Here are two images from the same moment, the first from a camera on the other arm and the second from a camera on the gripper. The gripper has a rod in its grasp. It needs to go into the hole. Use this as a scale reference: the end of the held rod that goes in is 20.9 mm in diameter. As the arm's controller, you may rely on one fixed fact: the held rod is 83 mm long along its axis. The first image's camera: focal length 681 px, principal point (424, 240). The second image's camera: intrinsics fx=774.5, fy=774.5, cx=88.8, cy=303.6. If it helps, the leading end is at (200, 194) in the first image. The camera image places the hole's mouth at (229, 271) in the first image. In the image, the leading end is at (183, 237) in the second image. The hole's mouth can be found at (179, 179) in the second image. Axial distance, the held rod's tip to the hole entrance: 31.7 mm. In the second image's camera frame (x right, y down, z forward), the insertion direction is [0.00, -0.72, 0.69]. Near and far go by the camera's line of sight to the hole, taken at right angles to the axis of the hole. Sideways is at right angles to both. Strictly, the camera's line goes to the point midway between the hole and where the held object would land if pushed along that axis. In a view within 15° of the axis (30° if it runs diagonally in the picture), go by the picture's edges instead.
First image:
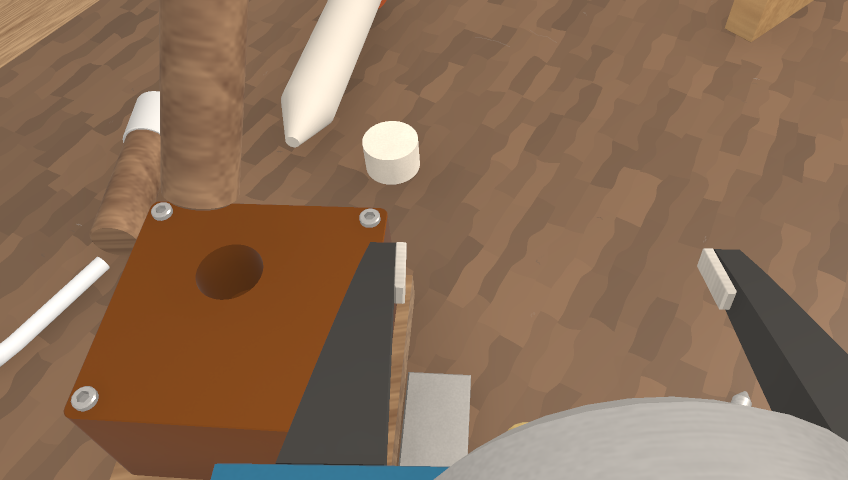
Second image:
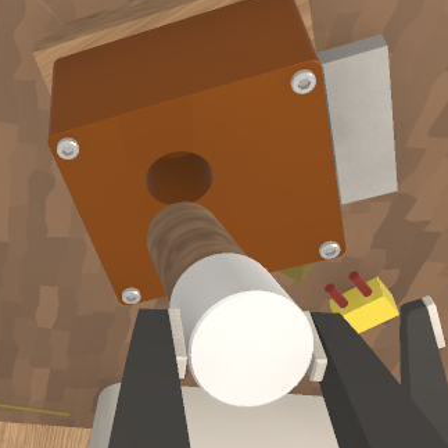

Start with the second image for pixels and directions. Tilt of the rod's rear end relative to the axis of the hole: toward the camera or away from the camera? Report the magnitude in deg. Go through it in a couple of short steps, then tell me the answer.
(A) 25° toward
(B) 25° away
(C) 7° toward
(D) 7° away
If it were straight, the rod would be seen about 42° from end-on
It's seen about 17° from end-on
Its rear end leans 42 - 17 = 25° toward the camera, so its leading end points away from the camera
Answer: A

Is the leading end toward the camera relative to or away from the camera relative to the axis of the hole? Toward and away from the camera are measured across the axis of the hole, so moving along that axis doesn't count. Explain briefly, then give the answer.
The second image: leading end at (183, 237), hole at (179, 179)
The first image: leading end at (200, 194), hole at (229, 271)
Let g be the gap along the axis, d the offset away from the second image's camera, and s the offset to the right in the second image
s ≈ -1.0 mm
In the second image it looks 16.3 mm out along the axis: 0.61 g + 0.79 d = 16.3
In the first image it looks 22.8 mm out along the axis: 0.64 g - 0.57 d - 0.52 s = 22.8
Solving: g = 31.5 mm, d = -3.7 mm
Answer: Toward

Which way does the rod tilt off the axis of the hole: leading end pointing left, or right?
Left

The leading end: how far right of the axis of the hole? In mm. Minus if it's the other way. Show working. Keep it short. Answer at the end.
Leading end at (183, 237), hole at (179, 179)
Gap along the axis ≈ 31.7 mm
Pushed straight in, it lands at (174, 170)
Its miss has a component of 3.0 px left
Scale that way ≈ 3.2 px/mm
Offset = 3.0 / 3.2 = 0.9 mm
Answer: -0.9
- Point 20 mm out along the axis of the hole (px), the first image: (210, 231)
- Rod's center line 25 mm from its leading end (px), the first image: (202, 110)
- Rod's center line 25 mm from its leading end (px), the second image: (197, 262)
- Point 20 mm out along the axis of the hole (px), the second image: (184, 220)
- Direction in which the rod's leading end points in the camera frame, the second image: [-0.04, -0.33, 0.94]
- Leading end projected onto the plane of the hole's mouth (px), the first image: (231, 261)
